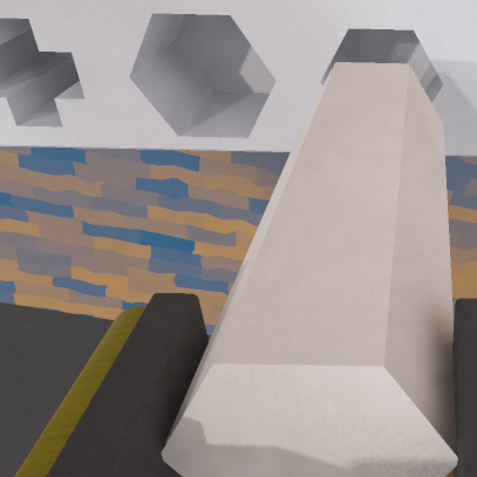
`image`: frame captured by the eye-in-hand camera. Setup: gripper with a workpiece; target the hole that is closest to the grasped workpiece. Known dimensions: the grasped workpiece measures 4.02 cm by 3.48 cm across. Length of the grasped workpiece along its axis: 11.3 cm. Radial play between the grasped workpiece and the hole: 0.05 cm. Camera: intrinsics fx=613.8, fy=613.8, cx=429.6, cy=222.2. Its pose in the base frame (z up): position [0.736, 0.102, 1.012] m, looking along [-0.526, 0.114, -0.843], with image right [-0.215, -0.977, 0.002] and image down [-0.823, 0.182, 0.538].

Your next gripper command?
It's lined up and straight, so slide it straight in.
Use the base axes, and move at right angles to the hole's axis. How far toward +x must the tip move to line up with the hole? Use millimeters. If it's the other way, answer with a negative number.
0
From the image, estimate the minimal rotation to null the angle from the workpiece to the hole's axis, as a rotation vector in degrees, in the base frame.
[0, 0, 0]
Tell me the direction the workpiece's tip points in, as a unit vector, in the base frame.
[0.00, 0.00, -1.00]
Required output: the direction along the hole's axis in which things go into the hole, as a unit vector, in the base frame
[0.00, 0.00, -1.00]
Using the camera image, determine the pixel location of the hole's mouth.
(382, 83)
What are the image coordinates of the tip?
(373, 122)
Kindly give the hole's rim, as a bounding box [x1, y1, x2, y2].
[323, 28, 440, 133]
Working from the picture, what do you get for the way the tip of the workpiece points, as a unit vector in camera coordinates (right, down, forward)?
[0.00, -0.54, 0.84]
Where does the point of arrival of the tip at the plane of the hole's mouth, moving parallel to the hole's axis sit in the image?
(381, 82)
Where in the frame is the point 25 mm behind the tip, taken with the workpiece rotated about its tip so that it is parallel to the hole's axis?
(366, 161)
